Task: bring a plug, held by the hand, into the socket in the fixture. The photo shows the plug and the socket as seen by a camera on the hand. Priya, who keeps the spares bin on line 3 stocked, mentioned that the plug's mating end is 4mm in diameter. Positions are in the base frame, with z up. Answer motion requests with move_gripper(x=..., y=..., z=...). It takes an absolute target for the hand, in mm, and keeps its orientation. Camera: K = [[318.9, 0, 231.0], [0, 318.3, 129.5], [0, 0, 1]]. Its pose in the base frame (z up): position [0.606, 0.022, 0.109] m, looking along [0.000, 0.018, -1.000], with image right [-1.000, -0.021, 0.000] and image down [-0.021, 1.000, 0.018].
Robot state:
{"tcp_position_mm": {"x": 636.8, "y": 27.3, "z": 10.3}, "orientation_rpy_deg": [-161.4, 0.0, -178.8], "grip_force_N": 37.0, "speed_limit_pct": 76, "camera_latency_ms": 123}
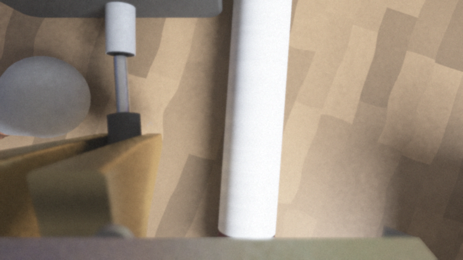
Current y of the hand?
27.3
